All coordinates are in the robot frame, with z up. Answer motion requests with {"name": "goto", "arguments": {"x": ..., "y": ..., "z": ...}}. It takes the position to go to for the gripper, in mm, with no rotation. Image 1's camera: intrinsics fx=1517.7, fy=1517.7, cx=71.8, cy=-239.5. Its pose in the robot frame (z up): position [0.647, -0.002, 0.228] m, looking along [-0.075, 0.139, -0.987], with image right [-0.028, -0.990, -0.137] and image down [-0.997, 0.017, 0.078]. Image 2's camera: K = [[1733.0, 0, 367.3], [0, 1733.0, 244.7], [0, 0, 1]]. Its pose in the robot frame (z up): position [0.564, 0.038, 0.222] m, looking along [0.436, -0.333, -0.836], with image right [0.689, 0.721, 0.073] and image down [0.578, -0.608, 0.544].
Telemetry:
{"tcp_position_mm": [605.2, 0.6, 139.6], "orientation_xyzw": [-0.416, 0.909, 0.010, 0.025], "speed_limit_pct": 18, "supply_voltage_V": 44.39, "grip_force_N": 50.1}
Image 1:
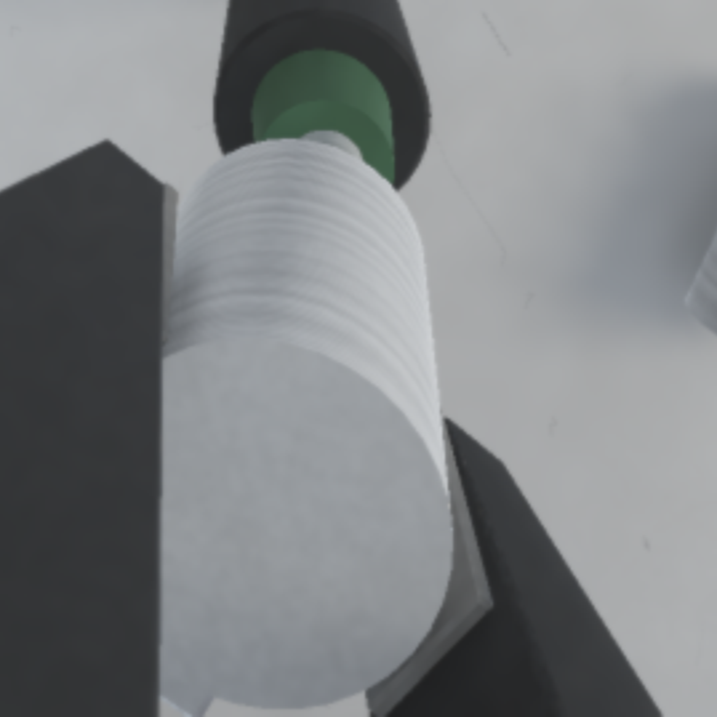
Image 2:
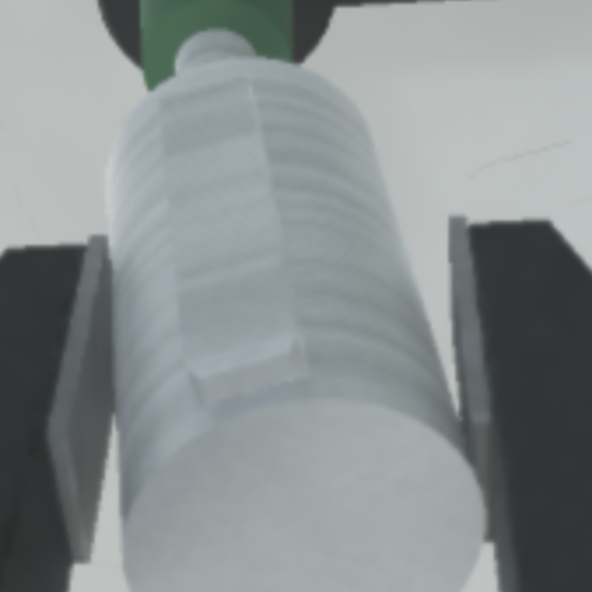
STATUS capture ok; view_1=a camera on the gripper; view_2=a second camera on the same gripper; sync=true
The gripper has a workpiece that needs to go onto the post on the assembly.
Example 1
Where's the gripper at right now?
[605.2, 0.6, 139.6]
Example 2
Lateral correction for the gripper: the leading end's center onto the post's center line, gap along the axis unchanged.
{"name": "goto", "arguments": {"x": 605.3, "y": -2.0, "z": 139.6}}
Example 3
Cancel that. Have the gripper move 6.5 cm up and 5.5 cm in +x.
{"name": "goto", "arguments": {"x": 660.2, "y": 0.6, "z": 204.6}}
